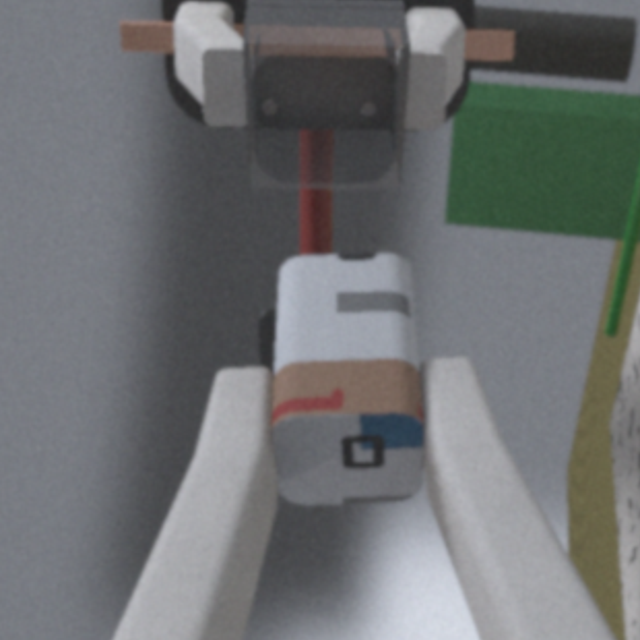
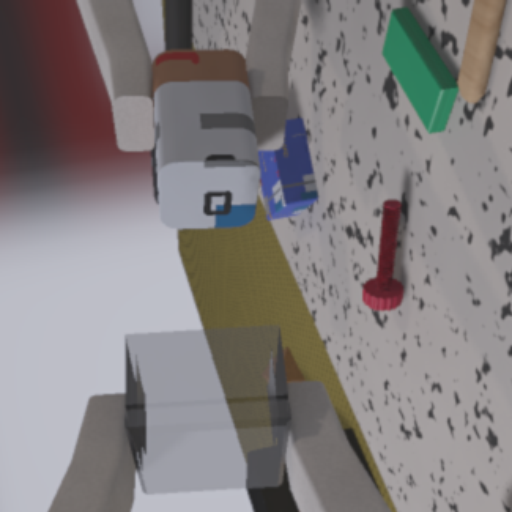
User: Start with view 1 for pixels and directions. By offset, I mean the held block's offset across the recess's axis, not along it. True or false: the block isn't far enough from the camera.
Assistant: False

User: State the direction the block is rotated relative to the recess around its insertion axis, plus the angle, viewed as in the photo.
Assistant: counterclockwise, 3.6°

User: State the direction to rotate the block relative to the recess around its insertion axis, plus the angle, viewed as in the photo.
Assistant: clockwise, 3.6°

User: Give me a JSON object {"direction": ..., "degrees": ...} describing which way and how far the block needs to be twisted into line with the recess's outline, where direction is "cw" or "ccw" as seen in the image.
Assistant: {"direction": "cw", "degrees": 3.6}

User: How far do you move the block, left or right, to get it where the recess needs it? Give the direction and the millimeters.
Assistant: 2.6 mm left

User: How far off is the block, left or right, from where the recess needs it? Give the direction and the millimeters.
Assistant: 2.6 mm right

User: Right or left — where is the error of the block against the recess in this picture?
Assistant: Right

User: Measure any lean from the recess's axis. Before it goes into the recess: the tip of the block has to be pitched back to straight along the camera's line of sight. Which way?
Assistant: Away from the lens
